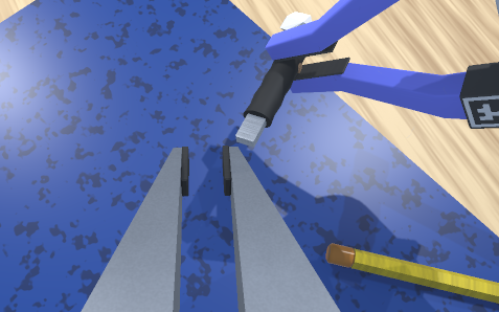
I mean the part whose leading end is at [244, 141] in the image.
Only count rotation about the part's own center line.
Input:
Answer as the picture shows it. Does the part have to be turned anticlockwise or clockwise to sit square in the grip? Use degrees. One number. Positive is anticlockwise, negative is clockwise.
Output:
28

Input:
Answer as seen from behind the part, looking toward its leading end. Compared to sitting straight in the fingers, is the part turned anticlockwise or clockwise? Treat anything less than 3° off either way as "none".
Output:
Anticlockwise

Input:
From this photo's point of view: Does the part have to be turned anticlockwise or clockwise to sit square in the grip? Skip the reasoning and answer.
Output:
Anticlockwise
